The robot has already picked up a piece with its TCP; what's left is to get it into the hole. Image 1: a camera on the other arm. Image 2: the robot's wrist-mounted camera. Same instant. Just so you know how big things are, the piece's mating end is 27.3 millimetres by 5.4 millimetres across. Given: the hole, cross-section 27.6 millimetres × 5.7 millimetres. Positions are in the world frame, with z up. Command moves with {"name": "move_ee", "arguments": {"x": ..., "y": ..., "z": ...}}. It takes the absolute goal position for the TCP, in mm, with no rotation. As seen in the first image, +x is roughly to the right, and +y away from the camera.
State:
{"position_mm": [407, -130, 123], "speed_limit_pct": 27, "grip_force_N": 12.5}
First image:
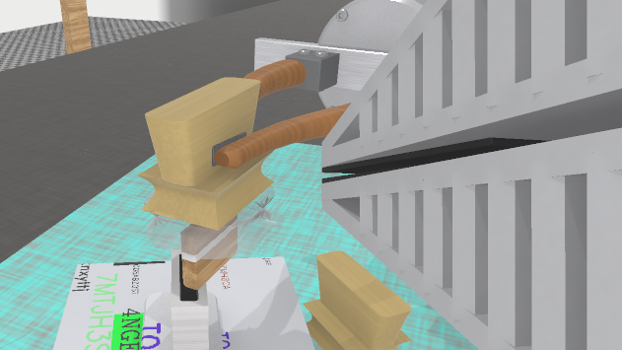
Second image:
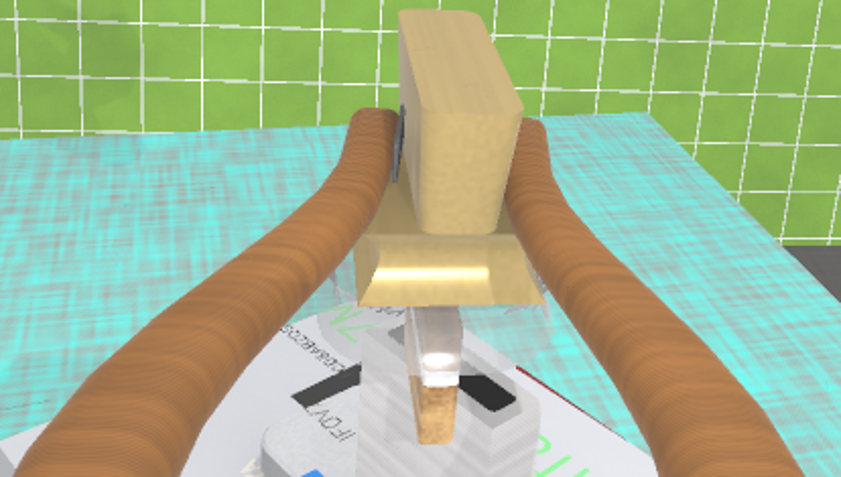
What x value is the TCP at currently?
407 mm
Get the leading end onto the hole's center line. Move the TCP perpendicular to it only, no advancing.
{"name": "move_ee", "arguments": {"x": 399, "y": -132, "z": 123}}
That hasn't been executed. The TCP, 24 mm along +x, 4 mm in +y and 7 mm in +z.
{"name": "move_ee", "arguments": {"x": 431, "y": -126, "z": 130}}
